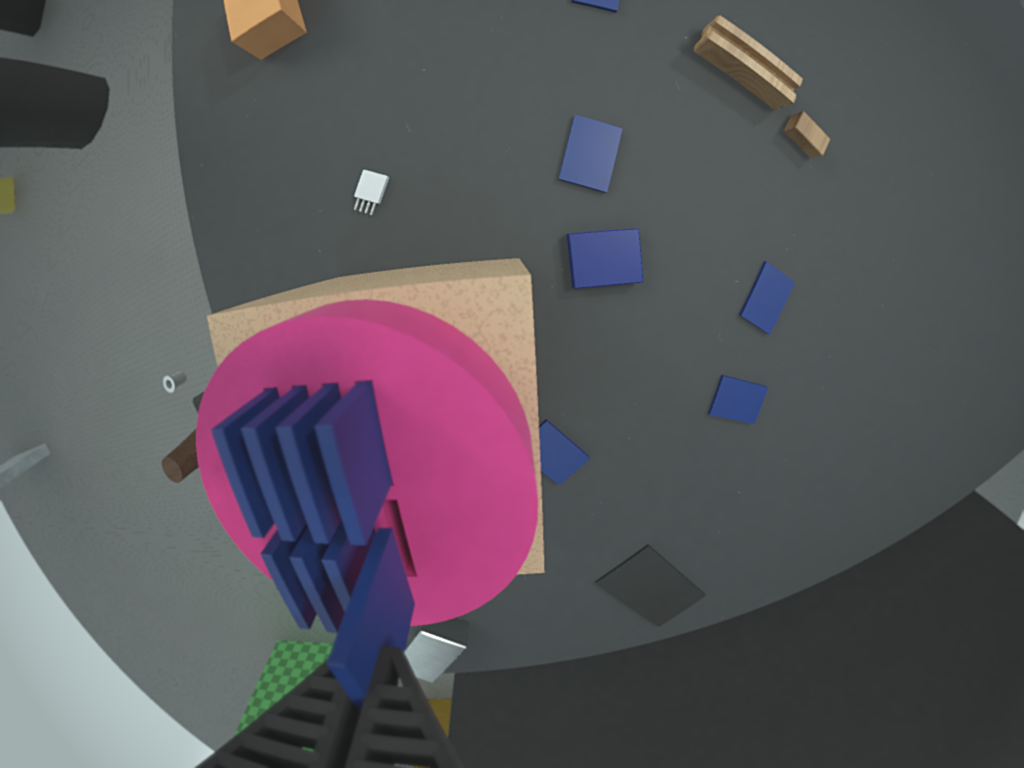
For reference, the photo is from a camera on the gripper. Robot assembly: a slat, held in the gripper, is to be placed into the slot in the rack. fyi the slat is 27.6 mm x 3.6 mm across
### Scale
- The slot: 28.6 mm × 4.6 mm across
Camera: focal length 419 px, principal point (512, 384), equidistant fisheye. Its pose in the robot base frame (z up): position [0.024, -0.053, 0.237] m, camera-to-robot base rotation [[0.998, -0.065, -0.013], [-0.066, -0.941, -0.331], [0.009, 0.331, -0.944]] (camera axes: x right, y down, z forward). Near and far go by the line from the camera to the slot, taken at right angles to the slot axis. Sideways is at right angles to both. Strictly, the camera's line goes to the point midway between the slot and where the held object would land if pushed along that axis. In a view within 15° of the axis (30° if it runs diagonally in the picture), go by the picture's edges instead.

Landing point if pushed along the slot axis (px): (406, 541)

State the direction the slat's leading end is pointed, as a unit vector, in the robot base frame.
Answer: [0.00, 0.00, -1.00]

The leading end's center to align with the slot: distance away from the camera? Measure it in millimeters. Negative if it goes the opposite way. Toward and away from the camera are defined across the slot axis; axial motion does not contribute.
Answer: +0.8

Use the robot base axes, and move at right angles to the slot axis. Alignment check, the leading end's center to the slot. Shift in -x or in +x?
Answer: -x
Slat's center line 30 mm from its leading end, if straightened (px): (370, 663)
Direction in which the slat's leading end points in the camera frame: [-0.01, -0.33, 0.94]
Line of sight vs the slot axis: 43°
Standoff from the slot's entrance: 11.0 mm
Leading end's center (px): (397, 568)

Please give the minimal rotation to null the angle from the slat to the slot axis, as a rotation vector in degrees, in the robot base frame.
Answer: [0, 0, 0]
